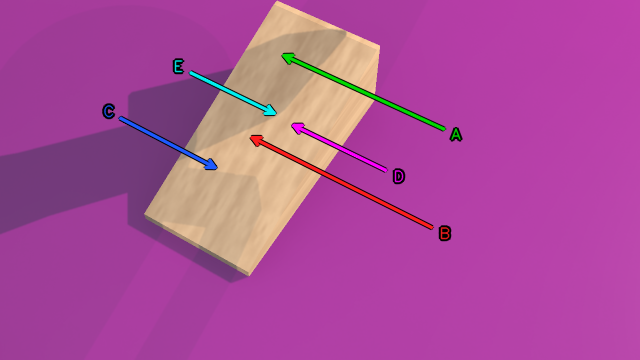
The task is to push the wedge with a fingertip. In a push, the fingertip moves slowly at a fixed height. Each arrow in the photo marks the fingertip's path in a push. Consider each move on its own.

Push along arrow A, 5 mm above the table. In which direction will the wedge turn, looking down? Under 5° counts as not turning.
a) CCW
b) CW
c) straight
a

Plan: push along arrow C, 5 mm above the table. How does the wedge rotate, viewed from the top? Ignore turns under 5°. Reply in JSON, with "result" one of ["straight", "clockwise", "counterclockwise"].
{"result": "counterclockwise"}
